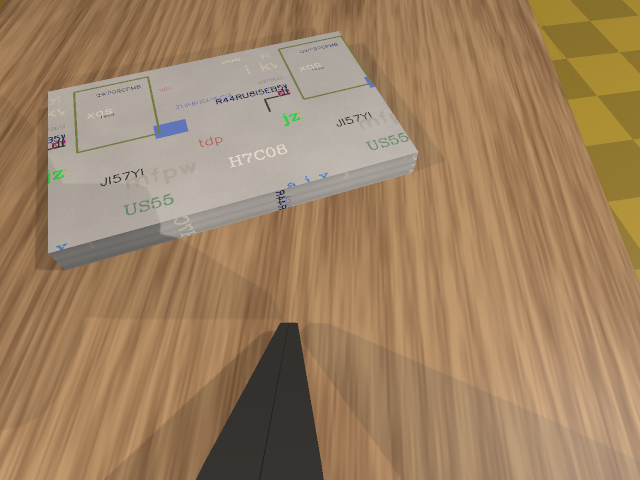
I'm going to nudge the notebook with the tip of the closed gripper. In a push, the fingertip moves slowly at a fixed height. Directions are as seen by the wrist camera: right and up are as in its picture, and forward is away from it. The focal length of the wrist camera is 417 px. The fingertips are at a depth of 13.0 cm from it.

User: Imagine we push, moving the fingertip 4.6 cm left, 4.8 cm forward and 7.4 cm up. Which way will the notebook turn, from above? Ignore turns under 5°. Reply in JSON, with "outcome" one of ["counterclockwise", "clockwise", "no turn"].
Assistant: {"outcome": "clockwise"}
